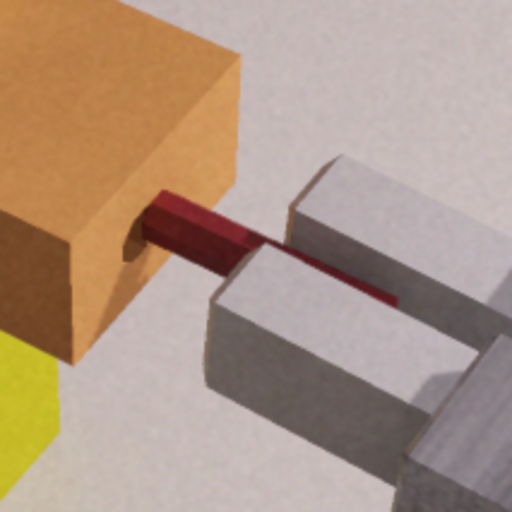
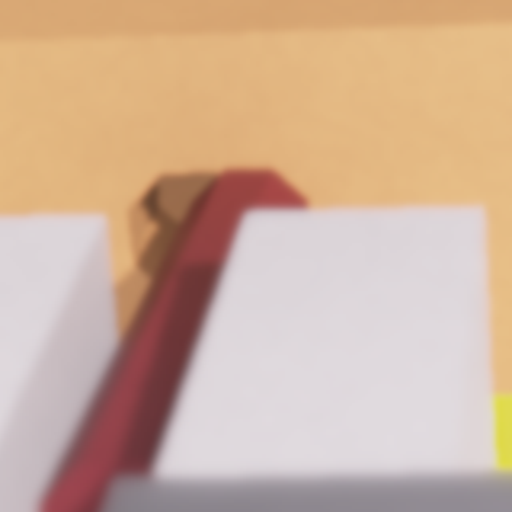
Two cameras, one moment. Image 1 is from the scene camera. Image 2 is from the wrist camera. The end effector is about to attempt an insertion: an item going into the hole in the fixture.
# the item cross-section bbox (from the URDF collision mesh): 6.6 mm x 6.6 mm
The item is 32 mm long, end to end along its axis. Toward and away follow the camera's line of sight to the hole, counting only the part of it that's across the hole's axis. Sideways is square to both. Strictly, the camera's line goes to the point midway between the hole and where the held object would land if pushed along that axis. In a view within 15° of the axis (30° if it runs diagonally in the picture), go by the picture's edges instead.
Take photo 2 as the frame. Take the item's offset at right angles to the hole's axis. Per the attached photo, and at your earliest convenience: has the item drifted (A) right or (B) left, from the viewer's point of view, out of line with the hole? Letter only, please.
A
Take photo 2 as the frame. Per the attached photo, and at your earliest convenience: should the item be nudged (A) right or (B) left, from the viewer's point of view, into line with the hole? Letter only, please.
B
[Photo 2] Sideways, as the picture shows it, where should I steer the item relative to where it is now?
Further left
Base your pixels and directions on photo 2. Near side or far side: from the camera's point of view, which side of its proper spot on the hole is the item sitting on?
Near side
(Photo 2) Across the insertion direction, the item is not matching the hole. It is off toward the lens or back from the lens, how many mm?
Toward the lens, 2 mm.
